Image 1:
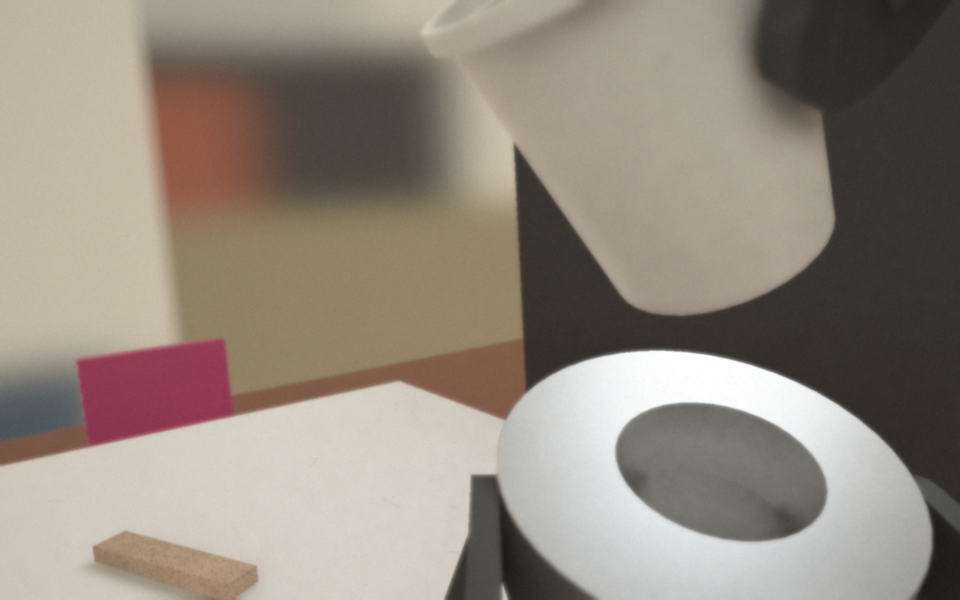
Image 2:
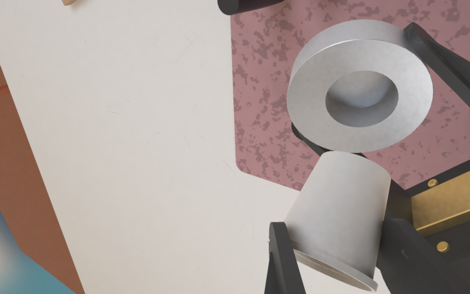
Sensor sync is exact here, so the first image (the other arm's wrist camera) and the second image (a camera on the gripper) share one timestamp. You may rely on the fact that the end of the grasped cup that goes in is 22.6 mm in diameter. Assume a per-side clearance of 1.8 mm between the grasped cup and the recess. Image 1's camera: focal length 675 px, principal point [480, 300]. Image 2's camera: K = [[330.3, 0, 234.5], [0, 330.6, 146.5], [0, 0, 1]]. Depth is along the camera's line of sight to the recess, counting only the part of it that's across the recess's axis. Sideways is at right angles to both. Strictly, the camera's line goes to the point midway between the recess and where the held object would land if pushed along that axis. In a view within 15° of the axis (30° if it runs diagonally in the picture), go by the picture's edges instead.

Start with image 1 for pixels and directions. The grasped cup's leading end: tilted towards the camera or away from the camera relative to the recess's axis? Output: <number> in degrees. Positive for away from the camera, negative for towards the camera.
13

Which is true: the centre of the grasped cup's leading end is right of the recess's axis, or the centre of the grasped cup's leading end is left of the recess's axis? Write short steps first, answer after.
Leading end at [716, 244], recess at [717, 462]
Gap along the axis ≈ 31.6 mm
Pushed straight in, it lands at [678, 470]
Its miss has a component of 36.8 px left
Scale that way ≈ 8.24 px/mm
Offset = 36.8 / 8.24 = 4.5 mm
Answer: left

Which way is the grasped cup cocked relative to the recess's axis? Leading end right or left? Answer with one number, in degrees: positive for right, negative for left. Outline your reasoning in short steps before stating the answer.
Leading end at [716, 244]
20 mm back along its center line: [648, 73]
If it were straight, that would be at [751, 45]
The difference has a component of 94.0 px left
At about 11.18 px/mm, that's 94.0 / 11.18 = 8.4 mm
Its tail end leans asin(8.4 / 20) = 25° that way, so its leading end points right
Answer: 25

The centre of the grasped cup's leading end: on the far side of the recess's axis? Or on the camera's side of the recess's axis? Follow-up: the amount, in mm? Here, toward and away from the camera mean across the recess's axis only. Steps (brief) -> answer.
Image 1: leading end at [716, 244], recess at [717, 462]
Image 2: leading end at [354, 168], recess at [360, 100]
Let g be the gap along the axis, d the offset away from image 1's camera, and s the offset to the right in image 1
s ≈ -4.5 mm
In image 1 it looks 22.2 mm out along the axis: 0.77 g + 0.64 d + 0.02 s = 22.2
In image 2 it looks 21.8 mm out along the axis: 0.58 g - 0.79 d - 0.22 s = 21.8
Solving: g = 31.6 mm, d = -3.2 mm
Answer: camera's side, 3.2 mm
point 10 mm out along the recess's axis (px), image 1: [729, 400]
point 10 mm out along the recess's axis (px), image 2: [361, 116]
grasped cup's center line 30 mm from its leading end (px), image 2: [321, 255]
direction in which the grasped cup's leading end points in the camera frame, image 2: [0.43, -0.85, 0.30]
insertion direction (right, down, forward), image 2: [0.23, -0.68, 0.70]
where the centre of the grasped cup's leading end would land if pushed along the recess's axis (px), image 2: [352, 110]

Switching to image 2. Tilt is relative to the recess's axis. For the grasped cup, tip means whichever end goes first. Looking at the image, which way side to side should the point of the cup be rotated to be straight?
Left

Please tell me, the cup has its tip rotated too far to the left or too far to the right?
Too far to the right.
